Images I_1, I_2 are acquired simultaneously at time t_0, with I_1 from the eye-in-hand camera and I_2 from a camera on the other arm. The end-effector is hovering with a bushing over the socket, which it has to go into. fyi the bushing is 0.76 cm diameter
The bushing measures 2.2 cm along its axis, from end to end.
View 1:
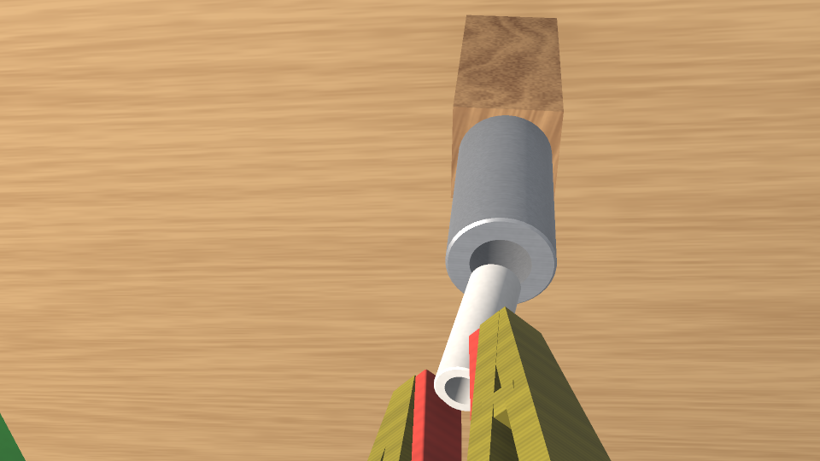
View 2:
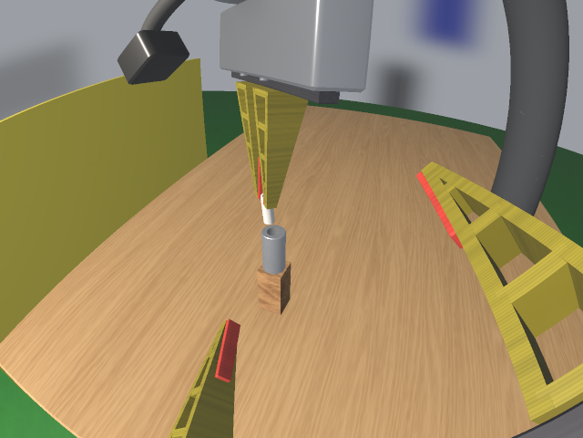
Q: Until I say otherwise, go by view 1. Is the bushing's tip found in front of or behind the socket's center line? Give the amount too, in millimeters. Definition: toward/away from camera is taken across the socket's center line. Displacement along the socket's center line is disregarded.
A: 3 mm in front

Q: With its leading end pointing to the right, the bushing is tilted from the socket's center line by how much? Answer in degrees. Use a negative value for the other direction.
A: 9

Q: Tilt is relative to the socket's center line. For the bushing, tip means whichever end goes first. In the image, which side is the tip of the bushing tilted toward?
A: Right

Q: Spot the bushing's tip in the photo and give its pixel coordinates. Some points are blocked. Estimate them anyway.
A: (494,285)

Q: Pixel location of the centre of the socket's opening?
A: (500,264)

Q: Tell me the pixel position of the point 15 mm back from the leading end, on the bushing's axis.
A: (473,355)

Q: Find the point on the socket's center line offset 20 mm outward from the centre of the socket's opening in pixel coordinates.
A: (496,355)

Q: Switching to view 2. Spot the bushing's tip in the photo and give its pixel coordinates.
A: (269,220)

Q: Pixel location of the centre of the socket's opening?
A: (273,231)

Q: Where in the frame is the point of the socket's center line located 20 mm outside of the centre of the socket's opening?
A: (273,206)

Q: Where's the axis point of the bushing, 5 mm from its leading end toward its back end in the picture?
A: (268,215)

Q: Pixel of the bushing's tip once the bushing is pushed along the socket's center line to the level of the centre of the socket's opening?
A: (269,231)

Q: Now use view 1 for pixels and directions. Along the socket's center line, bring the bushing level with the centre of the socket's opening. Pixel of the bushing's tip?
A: (496,249)

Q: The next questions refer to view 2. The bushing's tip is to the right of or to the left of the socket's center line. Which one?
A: left
